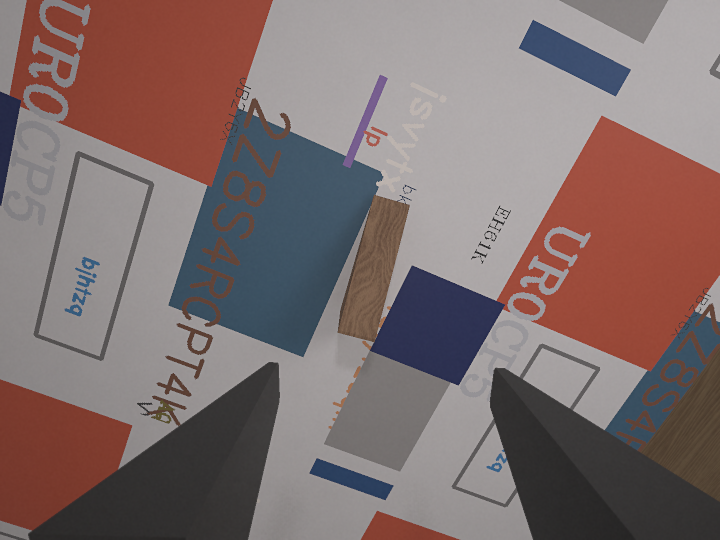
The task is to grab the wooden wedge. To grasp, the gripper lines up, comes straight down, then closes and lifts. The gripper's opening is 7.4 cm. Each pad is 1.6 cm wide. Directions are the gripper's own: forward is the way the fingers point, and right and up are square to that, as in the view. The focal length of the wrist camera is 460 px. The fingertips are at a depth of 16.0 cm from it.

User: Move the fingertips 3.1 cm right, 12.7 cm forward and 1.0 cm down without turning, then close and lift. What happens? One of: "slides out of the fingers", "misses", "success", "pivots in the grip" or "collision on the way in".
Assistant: collision on the way in
